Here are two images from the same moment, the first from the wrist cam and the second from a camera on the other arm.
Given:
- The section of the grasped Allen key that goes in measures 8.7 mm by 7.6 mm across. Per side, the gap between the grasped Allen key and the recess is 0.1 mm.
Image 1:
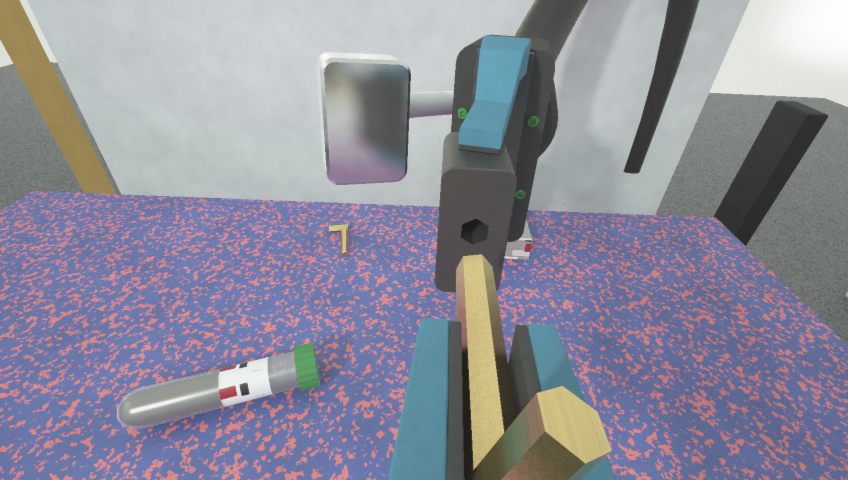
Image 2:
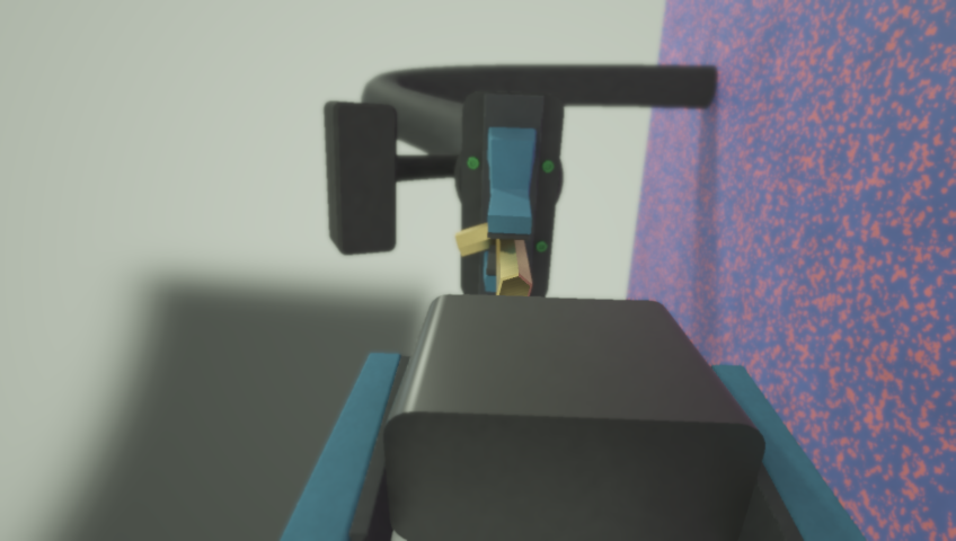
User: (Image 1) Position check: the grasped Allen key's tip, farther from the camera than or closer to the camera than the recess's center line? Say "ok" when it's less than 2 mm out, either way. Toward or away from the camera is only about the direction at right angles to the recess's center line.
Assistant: closer
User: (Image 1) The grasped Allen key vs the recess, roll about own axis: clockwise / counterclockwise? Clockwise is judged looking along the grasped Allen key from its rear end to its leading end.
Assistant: clockwise
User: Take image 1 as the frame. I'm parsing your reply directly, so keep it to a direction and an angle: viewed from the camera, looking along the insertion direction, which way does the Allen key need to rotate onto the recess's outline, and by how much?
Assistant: counterclockwise 19°
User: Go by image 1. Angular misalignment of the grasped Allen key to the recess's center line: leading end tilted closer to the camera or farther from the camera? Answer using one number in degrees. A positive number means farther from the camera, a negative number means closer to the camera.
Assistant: 1
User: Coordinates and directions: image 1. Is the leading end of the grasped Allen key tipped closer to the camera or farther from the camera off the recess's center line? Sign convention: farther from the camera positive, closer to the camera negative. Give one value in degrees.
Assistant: 1
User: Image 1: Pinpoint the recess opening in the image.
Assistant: (474, 231)
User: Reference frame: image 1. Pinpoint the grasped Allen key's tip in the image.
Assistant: (473, 267)
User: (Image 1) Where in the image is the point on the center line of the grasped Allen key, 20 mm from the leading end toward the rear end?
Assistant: (479, 325)
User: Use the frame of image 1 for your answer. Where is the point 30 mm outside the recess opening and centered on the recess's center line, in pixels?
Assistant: (480, 299)
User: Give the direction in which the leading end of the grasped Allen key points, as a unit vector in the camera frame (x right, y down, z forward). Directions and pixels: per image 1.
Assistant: [0.03, -0.50, 0.87]
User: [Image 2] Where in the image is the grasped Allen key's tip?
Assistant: (514, 290)
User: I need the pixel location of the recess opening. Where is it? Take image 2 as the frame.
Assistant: (534, 348)
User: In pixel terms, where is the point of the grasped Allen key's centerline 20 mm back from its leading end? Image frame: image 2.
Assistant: (511, 261)
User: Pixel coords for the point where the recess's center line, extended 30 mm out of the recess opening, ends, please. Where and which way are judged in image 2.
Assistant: (527, 284)
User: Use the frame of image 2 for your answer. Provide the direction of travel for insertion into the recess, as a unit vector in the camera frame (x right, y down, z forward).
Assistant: [-0.03, 0.35, -0.94]
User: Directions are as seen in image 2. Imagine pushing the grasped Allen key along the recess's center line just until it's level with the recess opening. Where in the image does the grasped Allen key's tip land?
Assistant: (516, 340)
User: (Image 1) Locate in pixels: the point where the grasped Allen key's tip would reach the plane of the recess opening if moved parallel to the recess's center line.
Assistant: (470, 221)
